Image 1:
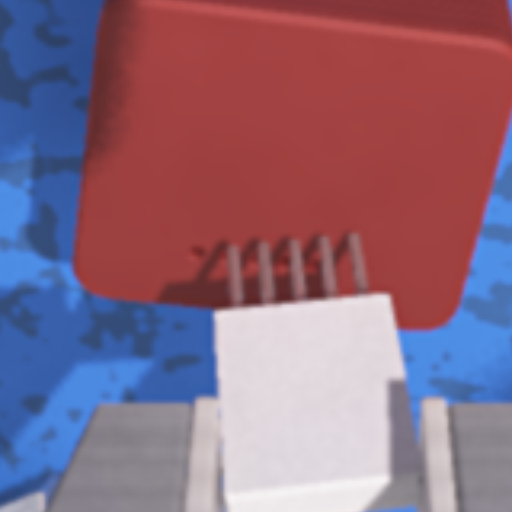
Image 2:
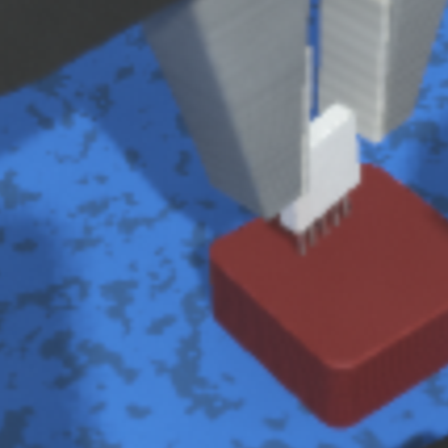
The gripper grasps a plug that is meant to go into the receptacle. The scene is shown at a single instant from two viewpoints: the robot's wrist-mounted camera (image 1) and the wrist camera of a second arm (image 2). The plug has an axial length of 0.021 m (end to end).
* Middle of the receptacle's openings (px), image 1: (255, 260)
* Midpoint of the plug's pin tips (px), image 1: (293, 243)
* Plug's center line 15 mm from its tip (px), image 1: (314, 414)
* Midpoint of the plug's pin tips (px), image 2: (324, 233)
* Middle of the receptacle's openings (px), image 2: (322, 219)
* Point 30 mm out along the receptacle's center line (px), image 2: (326, 63)
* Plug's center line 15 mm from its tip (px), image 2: (316, 164)
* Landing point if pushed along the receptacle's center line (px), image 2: (324, 239)
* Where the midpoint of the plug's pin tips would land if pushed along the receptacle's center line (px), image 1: (293, 231)
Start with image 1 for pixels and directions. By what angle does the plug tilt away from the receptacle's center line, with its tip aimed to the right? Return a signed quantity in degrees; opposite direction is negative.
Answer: -7
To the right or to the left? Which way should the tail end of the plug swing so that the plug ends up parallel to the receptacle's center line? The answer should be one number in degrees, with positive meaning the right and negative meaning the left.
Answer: -7
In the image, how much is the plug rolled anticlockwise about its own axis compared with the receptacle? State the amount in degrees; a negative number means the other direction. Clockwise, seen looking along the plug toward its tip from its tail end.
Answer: 9
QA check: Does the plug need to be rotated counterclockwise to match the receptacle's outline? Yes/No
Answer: No
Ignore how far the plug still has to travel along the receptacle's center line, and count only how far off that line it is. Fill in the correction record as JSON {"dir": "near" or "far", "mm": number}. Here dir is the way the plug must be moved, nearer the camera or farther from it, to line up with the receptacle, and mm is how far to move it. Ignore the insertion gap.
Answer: {"dir": "far", "mm": 3}
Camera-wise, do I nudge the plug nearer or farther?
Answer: farther
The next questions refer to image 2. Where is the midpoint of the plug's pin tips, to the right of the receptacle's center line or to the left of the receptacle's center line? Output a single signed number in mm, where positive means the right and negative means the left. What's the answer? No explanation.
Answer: 0
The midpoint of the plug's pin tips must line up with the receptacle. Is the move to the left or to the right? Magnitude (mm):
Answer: 0 mm
